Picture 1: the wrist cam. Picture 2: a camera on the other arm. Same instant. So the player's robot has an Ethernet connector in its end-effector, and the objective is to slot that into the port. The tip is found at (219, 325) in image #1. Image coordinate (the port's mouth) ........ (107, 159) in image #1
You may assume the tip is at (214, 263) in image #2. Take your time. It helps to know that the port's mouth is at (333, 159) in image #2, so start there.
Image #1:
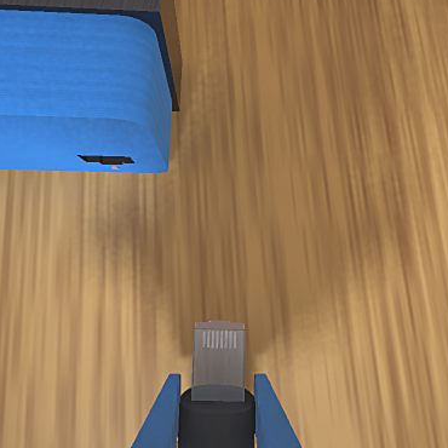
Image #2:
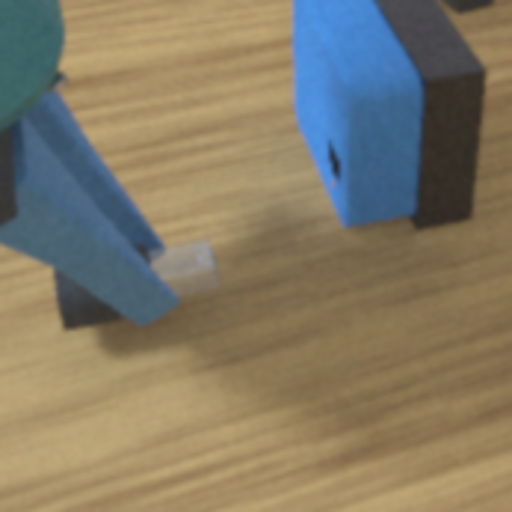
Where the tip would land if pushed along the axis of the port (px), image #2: (363, 233)
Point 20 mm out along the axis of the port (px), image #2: (262, 171)
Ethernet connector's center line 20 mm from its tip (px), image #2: (131, 281)
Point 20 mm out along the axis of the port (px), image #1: (99, 242)
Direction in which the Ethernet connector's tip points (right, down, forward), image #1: [0.03, -0.98, 0.19]
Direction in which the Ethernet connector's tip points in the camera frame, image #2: [0.94, -0.18, 0.30]
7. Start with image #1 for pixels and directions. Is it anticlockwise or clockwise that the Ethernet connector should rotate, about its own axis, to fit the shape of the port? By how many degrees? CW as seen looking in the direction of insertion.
Clockwise, 1.8°
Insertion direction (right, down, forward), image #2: [0.93, -0.15, 0.33]
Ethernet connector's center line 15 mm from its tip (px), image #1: (217, 396)
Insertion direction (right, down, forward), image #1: [0.02, -0.97, 0.24]
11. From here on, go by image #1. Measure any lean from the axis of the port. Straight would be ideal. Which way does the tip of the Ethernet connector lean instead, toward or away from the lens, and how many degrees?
Toward the lens, 2.5°
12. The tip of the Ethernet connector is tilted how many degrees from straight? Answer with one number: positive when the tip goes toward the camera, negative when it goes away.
+2.5°
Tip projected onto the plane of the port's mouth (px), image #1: (223, 165)
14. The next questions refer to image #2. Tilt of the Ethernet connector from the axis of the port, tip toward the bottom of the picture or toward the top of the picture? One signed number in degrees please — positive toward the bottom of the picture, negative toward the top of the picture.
-1.5
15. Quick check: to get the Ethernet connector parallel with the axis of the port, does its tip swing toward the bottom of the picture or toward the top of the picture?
Down
